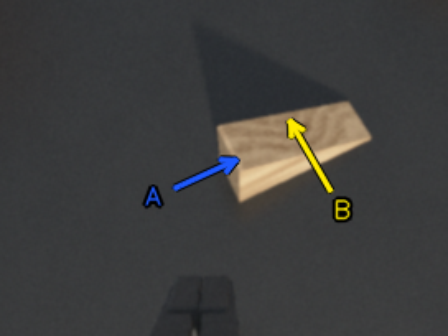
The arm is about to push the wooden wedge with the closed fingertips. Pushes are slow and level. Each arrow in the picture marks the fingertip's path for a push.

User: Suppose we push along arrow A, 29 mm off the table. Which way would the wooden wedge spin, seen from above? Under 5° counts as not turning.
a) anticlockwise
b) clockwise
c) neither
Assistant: c

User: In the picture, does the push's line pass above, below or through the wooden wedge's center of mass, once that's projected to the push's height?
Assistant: Through it

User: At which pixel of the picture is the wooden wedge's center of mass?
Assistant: (279, 148)

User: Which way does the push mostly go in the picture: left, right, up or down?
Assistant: right

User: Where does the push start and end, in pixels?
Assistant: From (175, 187) to (235, 160)
